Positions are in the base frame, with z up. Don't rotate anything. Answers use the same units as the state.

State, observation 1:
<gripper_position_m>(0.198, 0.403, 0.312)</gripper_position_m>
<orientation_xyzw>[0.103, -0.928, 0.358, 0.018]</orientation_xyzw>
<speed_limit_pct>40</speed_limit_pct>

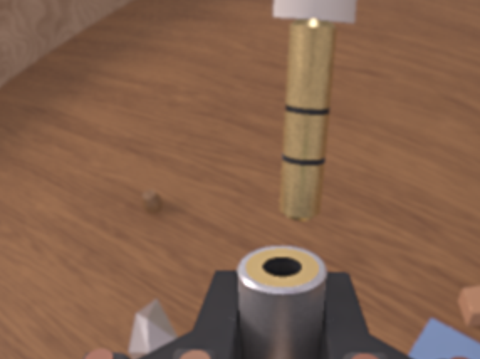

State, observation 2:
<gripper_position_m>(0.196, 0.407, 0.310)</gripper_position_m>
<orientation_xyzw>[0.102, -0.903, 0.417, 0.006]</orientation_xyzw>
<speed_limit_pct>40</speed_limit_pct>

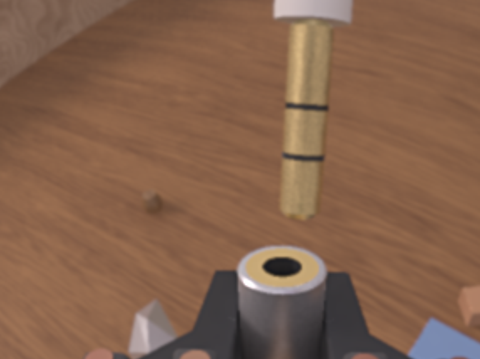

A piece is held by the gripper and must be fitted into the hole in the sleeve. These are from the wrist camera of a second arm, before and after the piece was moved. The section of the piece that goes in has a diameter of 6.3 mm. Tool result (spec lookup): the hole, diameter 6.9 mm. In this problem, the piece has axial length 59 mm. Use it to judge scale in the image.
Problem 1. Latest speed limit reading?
40%
